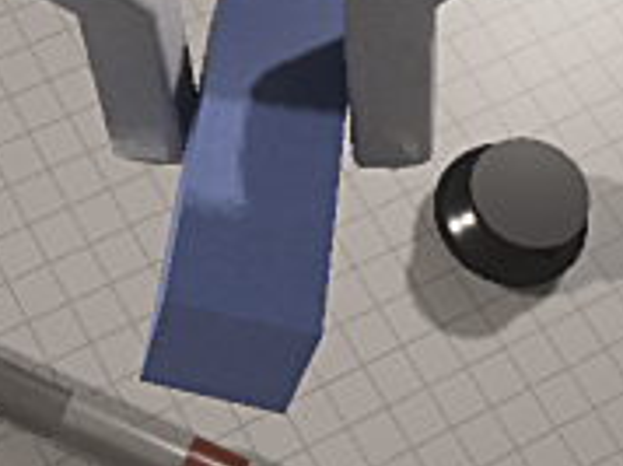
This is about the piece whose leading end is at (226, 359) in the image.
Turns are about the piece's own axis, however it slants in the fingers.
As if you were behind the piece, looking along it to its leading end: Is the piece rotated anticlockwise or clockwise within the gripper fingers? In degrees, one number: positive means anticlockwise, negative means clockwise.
18
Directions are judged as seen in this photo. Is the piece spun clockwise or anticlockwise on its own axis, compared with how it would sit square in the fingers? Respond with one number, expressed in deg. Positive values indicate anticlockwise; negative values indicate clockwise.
-18
